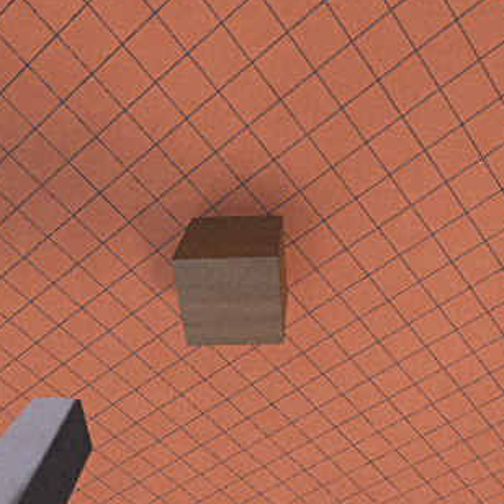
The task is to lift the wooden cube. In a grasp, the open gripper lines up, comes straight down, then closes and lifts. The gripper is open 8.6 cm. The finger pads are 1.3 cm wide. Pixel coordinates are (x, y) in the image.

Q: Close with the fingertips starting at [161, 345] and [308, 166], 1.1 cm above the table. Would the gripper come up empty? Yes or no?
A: No
